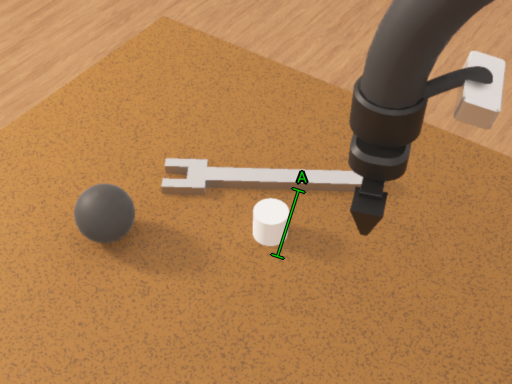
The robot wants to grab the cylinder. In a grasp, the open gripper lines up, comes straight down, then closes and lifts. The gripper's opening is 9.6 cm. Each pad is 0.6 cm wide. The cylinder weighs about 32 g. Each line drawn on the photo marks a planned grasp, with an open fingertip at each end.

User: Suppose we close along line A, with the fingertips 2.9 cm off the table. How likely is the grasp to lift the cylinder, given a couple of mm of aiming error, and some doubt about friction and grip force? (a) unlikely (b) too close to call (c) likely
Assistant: a
